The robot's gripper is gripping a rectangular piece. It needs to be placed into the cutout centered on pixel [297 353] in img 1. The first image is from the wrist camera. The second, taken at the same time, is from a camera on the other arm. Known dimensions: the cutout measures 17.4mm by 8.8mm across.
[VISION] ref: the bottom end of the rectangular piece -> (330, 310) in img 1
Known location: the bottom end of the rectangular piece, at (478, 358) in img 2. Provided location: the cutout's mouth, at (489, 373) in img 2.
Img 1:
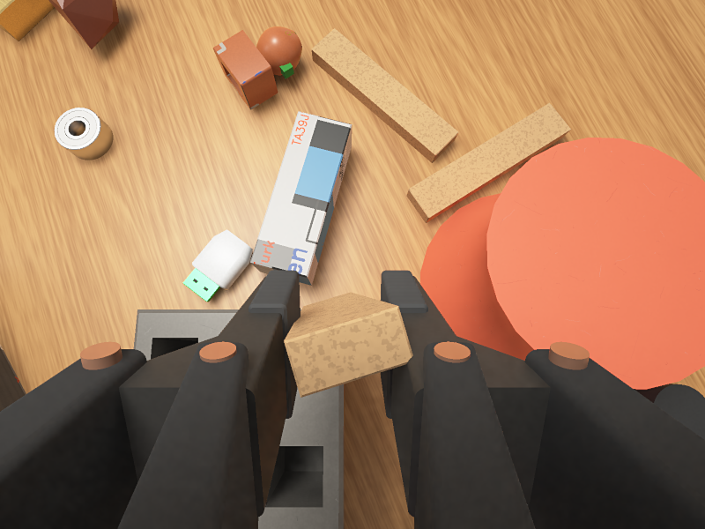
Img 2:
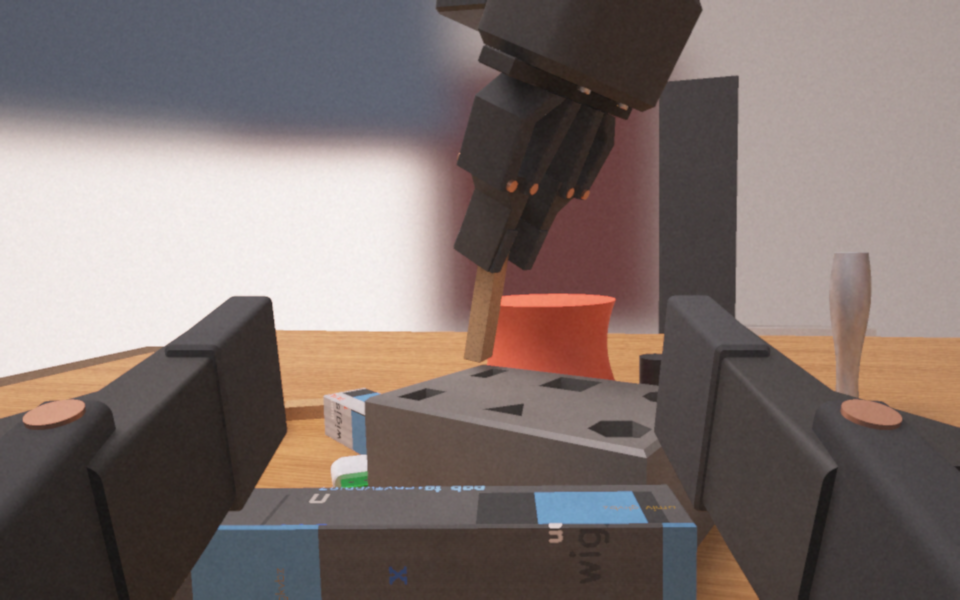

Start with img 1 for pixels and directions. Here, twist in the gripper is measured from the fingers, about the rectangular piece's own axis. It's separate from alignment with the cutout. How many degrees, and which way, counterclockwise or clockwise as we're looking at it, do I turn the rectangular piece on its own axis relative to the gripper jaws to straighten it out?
17 degrees clockwise
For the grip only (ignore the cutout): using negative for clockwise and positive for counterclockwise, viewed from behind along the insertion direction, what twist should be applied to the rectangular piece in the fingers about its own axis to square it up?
-17°
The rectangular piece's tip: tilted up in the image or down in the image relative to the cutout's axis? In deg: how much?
up, 10 degrees
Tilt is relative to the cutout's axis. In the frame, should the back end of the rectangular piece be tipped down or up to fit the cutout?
up
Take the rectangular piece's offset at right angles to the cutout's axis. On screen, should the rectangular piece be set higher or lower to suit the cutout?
lower
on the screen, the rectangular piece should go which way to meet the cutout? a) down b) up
a
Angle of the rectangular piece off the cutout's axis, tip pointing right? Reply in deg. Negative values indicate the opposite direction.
-4
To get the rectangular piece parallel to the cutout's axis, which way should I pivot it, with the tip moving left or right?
right
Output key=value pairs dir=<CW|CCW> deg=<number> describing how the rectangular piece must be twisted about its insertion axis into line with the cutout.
dir=CW deg=17
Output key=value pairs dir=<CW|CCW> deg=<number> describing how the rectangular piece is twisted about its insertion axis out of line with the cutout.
dir=CCW deg=17
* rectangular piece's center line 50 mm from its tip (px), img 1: (338, 326)
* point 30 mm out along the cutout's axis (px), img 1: (284, 354)
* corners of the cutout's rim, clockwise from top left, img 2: (468, 375), (492, 368), (509, 370), (485, 378)
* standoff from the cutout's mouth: 3.3 mm
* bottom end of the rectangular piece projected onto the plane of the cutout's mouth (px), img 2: (478, 365)
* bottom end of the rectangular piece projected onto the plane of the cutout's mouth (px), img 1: (330, 311)
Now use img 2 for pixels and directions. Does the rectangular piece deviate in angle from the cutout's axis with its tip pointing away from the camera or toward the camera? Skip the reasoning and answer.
away
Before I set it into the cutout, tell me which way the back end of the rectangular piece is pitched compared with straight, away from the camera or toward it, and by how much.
Toward the camera by 2°
